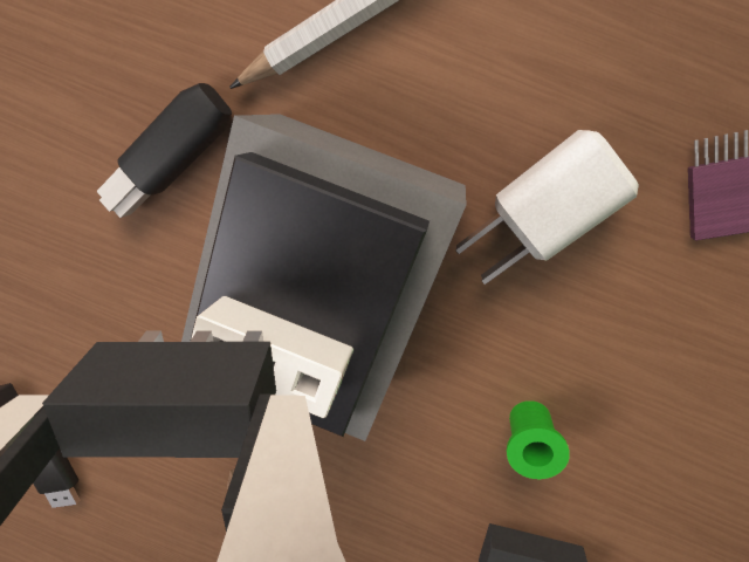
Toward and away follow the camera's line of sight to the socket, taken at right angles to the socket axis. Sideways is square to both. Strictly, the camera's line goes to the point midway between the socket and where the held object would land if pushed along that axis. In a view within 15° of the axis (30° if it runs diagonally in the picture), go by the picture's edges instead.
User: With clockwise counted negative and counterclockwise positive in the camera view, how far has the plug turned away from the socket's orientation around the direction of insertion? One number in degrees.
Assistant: +20°
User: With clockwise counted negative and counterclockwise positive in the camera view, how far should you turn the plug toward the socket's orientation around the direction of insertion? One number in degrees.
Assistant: -20°
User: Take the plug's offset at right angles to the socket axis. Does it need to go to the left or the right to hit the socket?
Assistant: right
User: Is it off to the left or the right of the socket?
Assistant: left
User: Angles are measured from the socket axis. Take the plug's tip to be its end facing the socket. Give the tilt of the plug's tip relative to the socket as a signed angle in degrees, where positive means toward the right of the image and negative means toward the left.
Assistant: -12°
